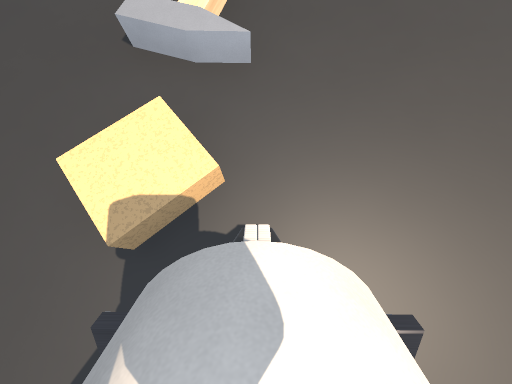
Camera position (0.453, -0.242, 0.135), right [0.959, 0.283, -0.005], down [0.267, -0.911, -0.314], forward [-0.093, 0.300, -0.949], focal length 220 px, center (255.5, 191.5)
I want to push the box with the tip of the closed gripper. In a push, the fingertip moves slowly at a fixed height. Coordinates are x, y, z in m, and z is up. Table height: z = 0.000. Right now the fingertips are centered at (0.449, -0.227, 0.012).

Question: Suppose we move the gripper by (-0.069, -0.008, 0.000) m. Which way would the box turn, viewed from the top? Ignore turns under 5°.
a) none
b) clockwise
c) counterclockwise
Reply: b
